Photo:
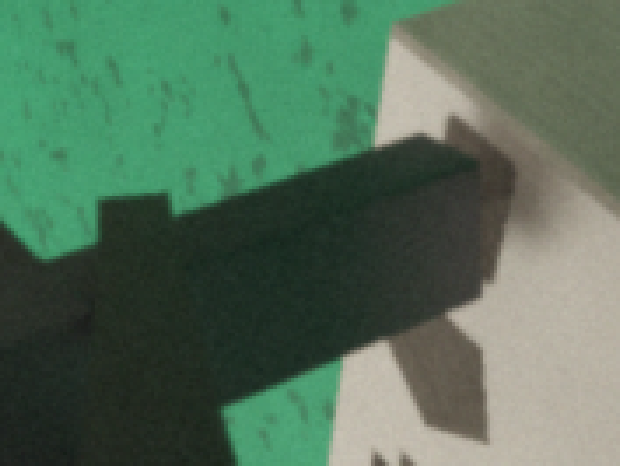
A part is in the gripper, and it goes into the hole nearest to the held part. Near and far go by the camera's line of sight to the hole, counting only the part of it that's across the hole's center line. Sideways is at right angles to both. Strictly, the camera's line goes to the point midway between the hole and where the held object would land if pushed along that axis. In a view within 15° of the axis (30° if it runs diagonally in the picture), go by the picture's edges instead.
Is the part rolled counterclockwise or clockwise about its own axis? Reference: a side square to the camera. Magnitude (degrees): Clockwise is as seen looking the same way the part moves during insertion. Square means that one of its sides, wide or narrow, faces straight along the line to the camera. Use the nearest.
clockwise, 35°

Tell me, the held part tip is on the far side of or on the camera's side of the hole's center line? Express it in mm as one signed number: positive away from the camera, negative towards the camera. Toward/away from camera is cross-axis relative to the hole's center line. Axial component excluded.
-5.1

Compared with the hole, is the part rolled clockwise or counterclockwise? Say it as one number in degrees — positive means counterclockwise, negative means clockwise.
16

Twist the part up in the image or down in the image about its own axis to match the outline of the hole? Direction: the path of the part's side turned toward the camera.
down
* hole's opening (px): [469, 199]
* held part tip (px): [450, 214]
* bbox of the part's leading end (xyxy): [418, 129, 482, 301]
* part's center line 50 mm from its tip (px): [120, 341]
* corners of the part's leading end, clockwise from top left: [418, 129], [481, 161], [482, 301], [421, 263]
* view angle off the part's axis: 55°
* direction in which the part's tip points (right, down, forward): [0.86, -0.20, 0.48]
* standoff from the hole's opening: 7.5 mm
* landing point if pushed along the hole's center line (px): [491, 196]
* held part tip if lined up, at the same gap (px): [427, 216]
